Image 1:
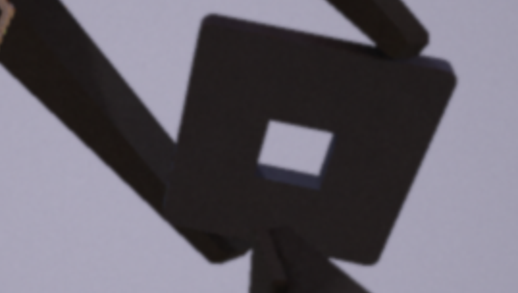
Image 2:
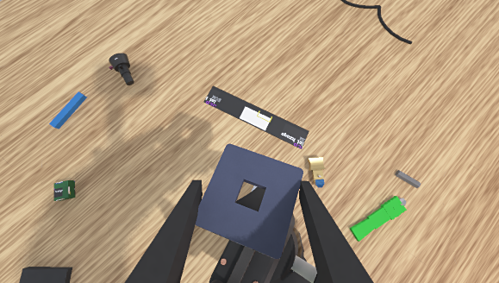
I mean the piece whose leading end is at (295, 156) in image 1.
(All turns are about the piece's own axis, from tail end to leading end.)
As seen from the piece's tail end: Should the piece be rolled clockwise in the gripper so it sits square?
No
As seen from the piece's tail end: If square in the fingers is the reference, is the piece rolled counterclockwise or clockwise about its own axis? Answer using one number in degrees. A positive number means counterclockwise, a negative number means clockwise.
-20
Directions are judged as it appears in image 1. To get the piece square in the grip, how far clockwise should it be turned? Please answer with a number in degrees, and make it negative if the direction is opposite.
+20
